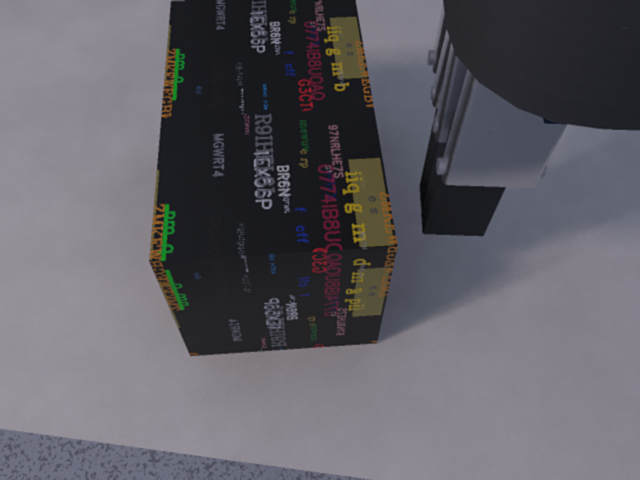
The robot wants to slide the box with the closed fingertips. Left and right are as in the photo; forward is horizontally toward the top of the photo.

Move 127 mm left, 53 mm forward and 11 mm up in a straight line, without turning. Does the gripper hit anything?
Yes
